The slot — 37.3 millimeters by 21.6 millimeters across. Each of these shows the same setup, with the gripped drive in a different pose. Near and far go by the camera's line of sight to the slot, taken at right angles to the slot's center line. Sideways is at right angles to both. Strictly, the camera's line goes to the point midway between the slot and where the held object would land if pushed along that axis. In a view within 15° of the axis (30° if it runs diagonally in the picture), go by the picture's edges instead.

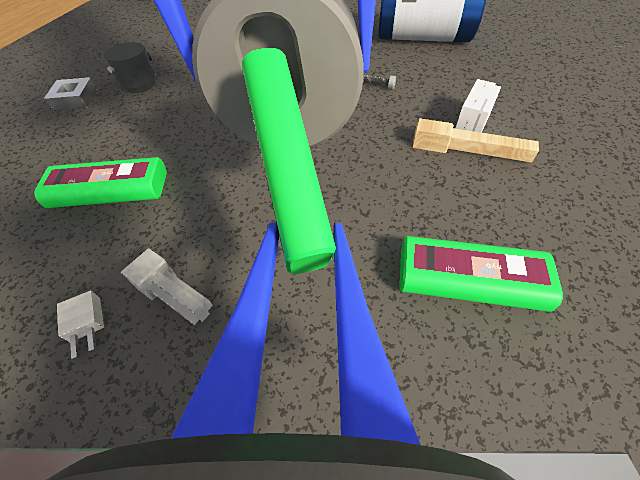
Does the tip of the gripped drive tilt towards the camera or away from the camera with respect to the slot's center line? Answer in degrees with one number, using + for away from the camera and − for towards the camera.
-23

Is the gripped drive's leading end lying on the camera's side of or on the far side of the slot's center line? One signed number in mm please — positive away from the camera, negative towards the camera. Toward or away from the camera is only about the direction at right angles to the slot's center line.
+0.7
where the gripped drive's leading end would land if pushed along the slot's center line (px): (267, 70)
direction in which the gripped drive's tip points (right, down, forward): [-0.24, -0.94, 0.23]

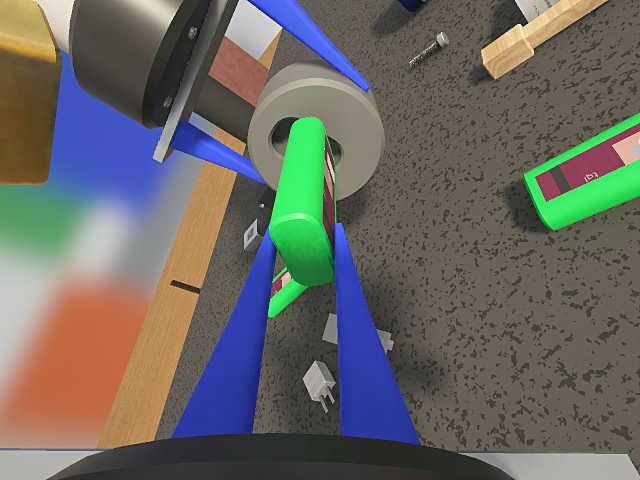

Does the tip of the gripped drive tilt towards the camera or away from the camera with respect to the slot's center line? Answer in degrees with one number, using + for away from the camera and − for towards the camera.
+2

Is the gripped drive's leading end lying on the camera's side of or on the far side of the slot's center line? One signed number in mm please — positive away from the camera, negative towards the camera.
-4.9
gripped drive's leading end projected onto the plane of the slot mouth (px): (314, 141)
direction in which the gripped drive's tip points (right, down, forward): [0.03, -0.66, 0.76]

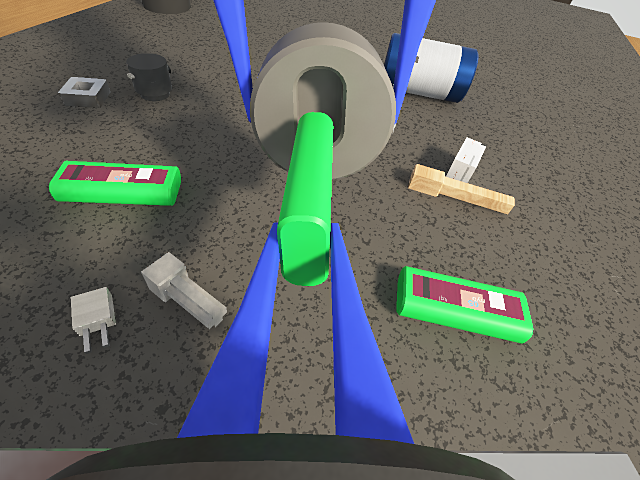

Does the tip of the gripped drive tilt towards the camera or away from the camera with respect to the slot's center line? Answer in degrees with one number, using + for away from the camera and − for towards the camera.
0

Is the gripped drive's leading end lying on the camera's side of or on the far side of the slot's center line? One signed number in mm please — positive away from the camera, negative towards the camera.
+12.5
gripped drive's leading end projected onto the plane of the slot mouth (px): (315, 136)
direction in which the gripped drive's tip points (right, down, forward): [0.04, -0.68, 0.73]

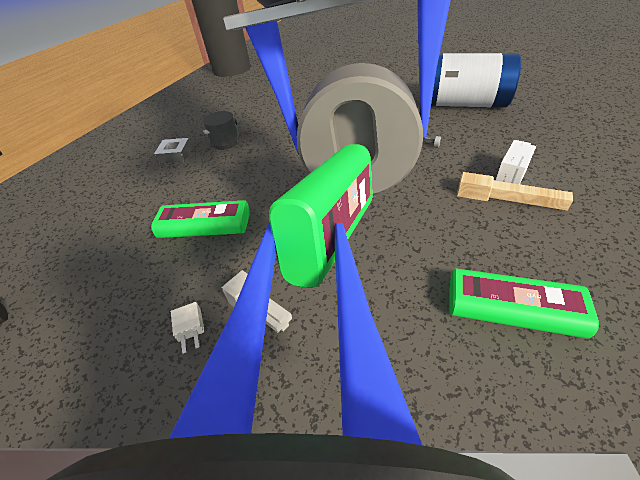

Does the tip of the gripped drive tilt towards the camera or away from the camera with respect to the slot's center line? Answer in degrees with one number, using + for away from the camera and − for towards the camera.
+11

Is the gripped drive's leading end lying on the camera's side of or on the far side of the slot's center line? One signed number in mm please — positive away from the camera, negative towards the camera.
+7.6
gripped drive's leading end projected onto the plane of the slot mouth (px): (356, 150)
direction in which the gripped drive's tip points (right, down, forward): [0.34, -0.45, 0.82]
